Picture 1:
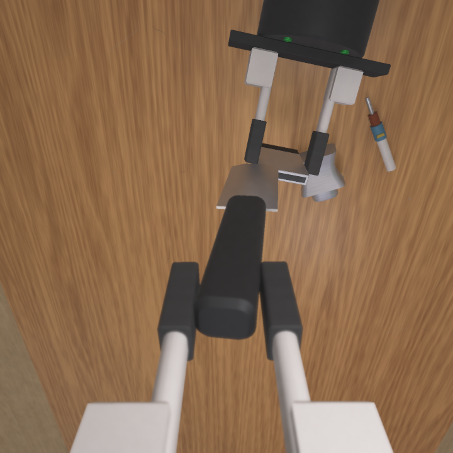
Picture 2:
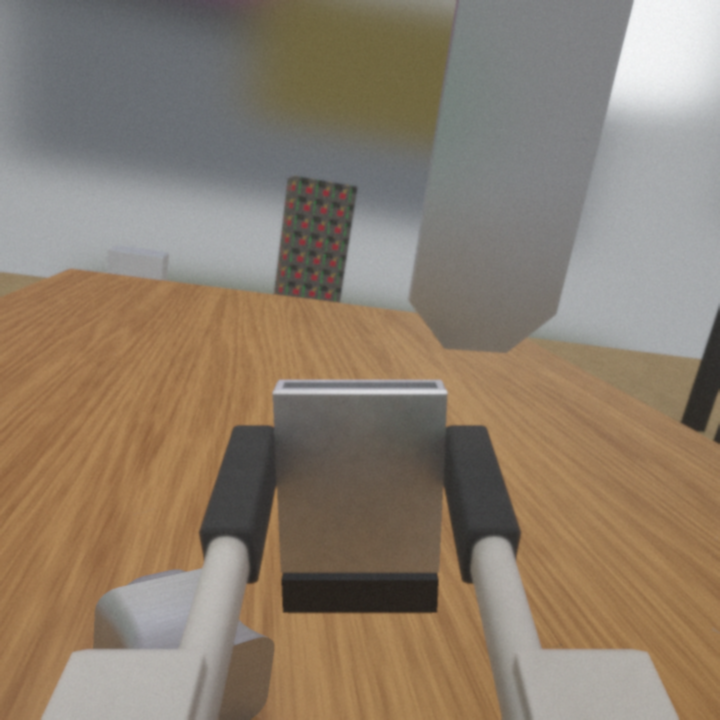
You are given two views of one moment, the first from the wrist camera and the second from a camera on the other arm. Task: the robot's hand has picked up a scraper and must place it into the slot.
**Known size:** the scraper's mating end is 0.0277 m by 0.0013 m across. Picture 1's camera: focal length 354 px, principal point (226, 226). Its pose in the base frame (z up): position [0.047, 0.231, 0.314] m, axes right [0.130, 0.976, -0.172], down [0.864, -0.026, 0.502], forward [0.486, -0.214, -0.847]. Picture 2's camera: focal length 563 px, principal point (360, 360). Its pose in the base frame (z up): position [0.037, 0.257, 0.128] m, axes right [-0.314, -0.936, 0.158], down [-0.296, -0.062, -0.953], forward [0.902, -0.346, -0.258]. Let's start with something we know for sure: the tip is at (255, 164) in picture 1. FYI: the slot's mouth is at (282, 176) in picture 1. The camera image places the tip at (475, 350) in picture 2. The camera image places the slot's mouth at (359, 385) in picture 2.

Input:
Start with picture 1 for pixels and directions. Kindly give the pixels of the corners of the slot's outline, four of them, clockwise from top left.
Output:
(261, 169), (306, 177), (304, 183), (259, 174)

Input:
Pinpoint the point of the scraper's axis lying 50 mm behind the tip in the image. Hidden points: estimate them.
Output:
(249, 195)

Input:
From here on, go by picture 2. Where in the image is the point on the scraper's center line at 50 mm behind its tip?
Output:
(539, 39)

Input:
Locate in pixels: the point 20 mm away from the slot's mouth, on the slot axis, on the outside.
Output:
(359, 284)

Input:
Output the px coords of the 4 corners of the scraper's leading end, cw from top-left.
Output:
(443, 347), (504, 352), (506, 353), (444, 349)

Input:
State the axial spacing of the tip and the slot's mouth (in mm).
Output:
9 mm

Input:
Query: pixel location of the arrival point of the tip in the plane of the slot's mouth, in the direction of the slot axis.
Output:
(472, 399)

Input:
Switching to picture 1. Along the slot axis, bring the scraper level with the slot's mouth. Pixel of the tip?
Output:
(254, 158)

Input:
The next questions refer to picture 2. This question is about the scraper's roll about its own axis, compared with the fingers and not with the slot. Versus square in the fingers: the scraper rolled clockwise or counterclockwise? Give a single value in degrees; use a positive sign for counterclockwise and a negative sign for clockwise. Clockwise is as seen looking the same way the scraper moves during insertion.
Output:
0

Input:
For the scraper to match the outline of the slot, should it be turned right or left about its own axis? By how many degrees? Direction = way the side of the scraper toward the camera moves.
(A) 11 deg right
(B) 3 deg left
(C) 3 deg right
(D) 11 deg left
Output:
D

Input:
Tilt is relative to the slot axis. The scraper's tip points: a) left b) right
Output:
a

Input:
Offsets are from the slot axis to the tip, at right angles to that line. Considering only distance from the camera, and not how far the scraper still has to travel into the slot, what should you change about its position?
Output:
Move it farther from the camera

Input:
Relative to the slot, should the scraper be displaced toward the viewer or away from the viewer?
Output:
Away from the viewer

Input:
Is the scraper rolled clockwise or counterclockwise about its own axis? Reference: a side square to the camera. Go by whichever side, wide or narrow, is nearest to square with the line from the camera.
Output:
Counterclockwise

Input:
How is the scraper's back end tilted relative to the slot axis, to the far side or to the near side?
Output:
Near side
